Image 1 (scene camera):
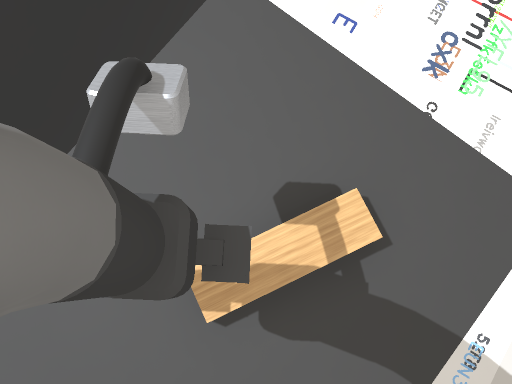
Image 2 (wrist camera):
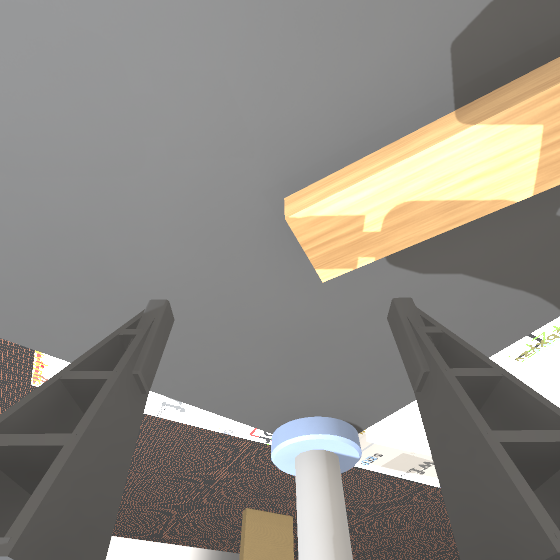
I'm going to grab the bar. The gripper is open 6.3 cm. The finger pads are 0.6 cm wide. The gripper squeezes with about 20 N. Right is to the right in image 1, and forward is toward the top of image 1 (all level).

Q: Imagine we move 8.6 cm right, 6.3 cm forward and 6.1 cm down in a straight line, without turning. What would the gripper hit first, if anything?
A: Nothing
